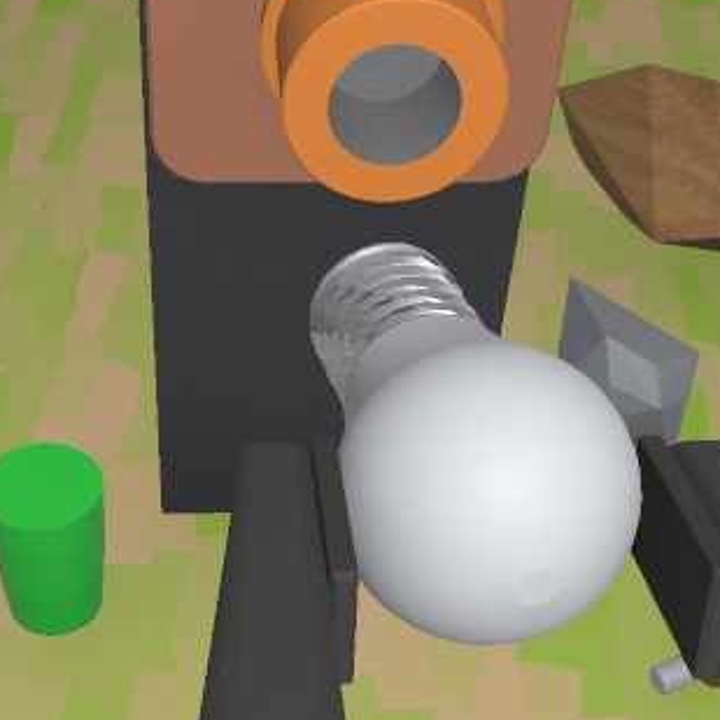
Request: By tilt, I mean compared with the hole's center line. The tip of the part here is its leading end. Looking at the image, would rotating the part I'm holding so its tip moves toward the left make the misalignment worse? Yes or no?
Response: Yes
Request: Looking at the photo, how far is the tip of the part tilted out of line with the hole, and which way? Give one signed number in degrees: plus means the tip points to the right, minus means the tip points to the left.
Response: -11°
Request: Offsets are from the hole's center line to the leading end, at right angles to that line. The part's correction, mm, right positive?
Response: 5.7 mm
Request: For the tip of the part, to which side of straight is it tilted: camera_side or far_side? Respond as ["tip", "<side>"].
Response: ["tip", "far_side"]
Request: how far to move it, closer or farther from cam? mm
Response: closer, 1.1 mm
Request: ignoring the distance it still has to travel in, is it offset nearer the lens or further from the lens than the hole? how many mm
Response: further from the lens, 1.1 mm
